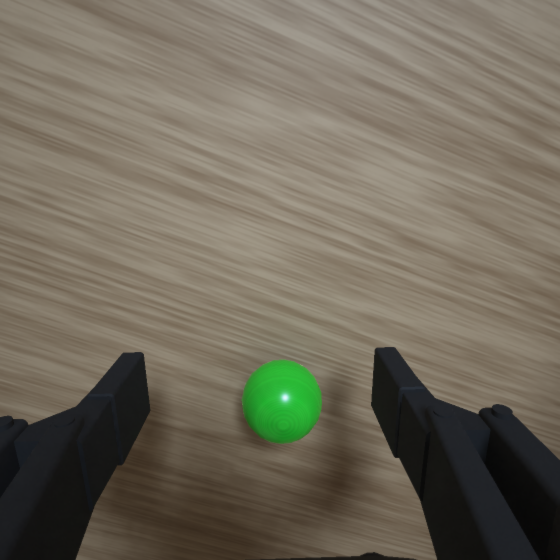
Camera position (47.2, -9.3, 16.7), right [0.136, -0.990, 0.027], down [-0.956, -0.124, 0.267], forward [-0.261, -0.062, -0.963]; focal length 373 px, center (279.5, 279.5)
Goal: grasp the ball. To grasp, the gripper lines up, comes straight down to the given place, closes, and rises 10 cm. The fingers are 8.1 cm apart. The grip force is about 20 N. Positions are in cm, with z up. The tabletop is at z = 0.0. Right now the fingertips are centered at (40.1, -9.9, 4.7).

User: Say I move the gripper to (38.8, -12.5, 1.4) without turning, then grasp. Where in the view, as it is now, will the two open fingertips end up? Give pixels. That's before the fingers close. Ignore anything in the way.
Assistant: (226, 375) and (402, 371)

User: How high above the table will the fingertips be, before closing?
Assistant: 1.4 cm

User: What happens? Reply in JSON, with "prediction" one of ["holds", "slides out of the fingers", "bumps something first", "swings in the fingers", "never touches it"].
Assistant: {"prediction": "holds"}
